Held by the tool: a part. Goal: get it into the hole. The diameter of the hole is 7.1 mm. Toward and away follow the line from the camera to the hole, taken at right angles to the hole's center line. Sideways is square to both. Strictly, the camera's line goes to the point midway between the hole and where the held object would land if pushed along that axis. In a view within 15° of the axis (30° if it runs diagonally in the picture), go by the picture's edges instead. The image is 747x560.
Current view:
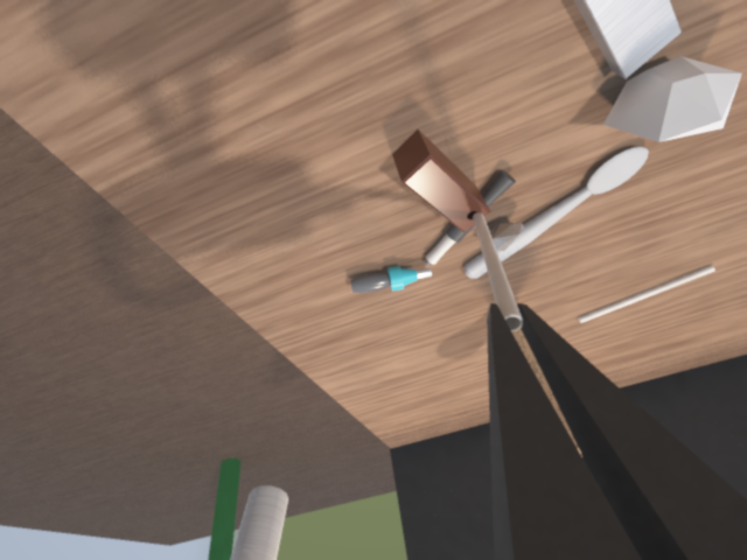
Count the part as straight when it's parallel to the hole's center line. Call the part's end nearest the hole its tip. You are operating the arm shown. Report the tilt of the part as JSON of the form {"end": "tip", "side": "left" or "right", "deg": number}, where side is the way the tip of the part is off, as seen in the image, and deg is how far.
{"end": "tip", "side": "right", "deg": 3}

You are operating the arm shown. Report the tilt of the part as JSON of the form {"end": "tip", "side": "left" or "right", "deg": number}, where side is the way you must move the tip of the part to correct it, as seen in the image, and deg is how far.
{"end": "tip", "side": "left", "deg": 3}

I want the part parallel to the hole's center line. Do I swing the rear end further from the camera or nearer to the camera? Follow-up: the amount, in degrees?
28° further

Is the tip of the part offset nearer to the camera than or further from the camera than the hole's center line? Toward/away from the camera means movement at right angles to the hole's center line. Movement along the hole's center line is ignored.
Further

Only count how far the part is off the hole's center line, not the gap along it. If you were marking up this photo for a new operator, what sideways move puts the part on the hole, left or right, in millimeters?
Left, 2.6 mm
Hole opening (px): x=472, y=215
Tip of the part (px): x=478, y=217
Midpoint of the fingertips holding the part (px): x=505, y=309
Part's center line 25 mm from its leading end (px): x=482, y=229
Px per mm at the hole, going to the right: 1.7
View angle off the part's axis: 17°
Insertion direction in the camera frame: [-0.13, -0.72, 0.68]
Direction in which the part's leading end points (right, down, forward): [0.18, -0.41, 0.89]
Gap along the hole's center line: 2.2 mm
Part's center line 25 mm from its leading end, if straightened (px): x=492, y=243
